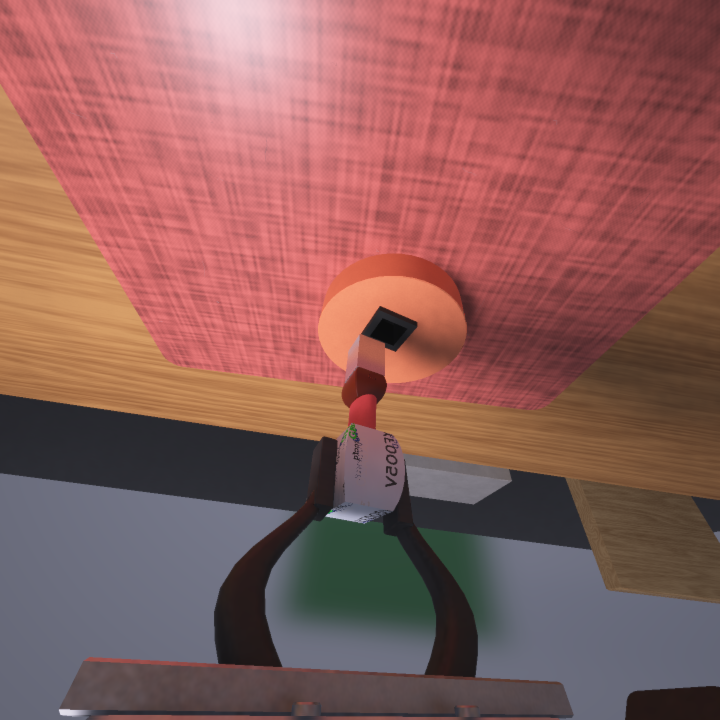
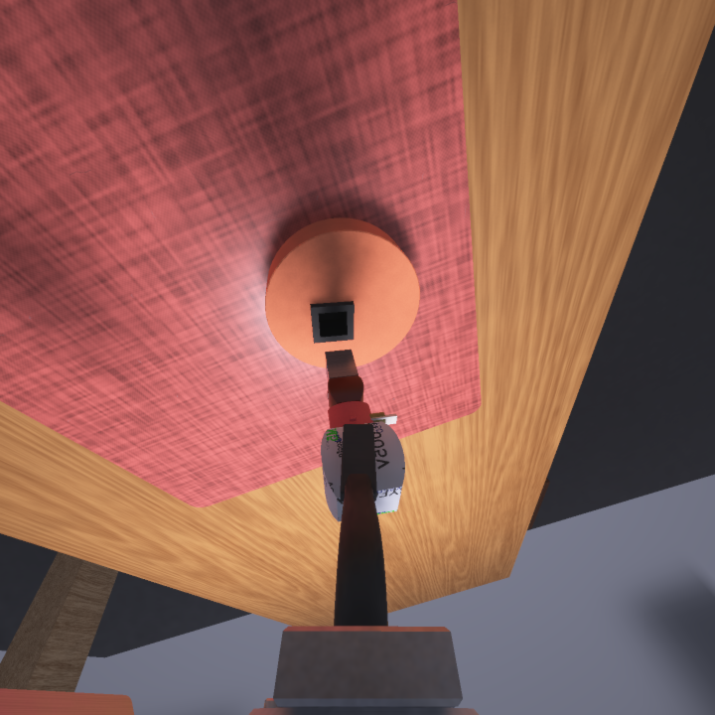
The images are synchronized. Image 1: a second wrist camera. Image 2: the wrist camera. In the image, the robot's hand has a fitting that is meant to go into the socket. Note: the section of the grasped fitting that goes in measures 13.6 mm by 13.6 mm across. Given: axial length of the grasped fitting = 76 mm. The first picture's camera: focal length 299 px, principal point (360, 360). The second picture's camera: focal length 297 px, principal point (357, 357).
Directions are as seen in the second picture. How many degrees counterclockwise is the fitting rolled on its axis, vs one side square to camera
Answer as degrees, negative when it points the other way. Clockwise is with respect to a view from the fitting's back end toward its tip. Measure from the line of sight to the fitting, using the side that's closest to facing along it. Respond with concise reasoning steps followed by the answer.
Across its tip, its midline runs from (326, 361) to (350, 359)
Square to the camera, that would run from (326, 362) to (350, 357)
So it's rolled about 8° clockwise
So: -8

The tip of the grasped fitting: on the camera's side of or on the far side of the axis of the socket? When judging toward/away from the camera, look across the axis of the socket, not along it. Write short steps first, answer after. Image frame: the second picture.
The second picture: tip at (338, 360), socket at (333, 324)
The first picture: tip at (366, 346), socket at (388, 332)
Let g be the gap along the axis, d the offset away from the second picture's camera, and s the offset to the right in the second picture
s ≈ -1.4 mm
In the second picture it looks 18.6 mm out along the axis: 0.55 g + 0.83 d + 0.01 s = 18.6
In the first picture it looks 7.0 mm out along the axis: 0.69 g - 0.25 d + 0.68 s = 7.0
Solving: g = 15.8 mm, d = 11.9 mm
So: far side

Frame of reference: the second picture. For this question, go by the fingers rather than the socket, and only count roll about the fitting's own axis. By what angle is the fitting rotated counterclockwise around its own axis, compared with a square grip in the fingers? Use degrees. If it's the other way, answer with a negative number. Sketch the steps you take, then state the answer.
Across its tip, its midline runs from (326, 361) to (350, 359)
Square in the fingers, that would run from (326, 361) to (350, 359)
So it's rolled about 0°
So: 0

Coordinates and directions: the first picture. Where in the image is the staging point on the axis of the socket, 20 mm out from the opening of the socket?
(387, 360)

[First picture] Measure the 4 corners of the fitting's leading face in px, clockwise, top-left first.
(360, 333), (384, 342), (372, 358), (349, 349)

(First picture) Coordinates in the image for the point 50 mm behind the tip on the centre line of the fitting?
(360, 440)

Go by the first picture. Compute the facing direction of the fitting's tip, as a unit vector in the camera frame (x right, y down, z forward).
[0.06, -0.76, 0.65]

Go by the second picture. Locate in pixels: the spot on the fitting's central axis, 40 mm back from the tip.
(350, 419)

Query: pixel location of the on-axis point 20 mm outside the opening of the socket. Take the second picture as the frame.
(338, 347)

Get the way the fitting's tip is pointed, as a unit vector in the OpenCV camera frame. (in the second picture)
[-0.18, -0.61, 0.77]

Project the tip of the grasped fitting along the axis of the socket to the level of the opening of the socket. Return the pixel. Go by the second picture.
(334, 342)

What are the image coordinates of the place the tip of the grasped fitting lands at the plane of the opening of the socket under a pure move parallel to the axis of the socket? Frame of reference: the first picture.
(368, 324)
